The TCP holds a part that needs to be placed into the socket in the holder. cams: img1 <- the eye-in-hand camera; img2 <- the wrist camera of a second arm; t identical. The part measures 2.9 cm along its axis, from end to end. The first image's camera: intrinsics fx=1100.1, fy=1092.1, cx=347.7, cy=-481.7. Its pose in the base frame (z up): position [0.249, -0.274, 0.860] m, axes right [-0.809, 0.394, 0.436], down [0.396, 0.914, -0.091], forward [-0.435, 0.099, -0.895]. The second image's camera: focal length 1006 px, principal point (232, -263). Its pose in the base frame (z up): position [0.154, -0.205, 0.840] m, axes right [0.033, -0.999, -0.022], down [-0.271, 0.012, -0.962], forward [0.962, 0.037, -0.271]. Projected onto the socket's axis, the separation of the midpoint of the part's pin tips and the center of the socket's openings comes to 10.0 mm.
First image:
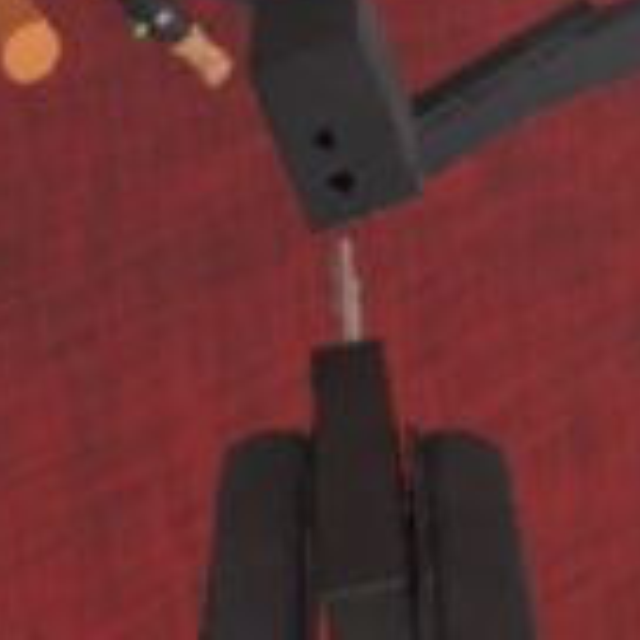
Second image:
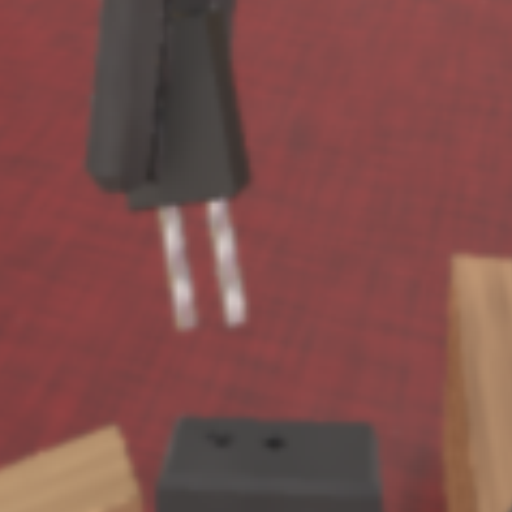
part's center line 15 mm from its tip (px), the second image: (185, 159)
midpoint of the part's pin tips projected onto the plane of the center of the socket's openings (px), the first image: (342, 192)
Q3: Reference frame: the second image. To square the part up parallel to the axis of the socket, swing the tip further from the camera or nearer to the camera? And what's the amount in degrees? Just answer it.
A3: further, 2 deg
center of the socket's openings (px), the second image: (248, 439)
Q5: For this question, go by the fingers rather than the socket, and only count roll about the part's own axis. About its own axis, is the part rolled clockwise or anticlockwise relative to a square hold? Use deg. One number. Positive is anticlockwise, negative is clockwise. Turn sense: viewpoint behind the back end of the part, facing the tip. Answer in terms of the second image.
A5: 9
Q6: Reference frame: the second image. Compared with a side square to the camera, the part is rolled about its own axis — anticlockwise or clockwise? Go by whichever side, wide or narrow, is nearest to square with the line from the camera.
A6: clockwise
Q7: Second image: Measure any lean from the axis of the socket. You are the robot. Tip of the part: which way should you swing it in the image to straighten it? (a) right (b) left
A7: b
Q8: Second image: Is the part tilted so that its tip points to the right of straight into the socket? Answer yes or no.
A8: yes
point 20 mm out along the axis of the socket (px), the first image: (336, 320)
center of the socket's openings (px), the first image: (333, 162)
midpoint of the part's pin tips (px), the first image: (345, 266)
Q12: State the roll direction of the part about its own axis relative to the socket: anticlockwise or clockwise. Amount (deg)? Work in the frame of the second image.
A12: clockwise, 12 deg
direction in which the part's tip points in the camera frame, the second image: [0.18, 0.96, -0.22]
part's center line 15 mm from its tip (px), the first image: (358, 433)
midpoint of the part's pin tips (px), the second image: (211, 322)
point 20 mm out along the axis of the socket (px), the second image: (246, 212)
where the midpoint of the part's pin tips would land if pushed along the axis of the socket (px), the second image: (211, 437)
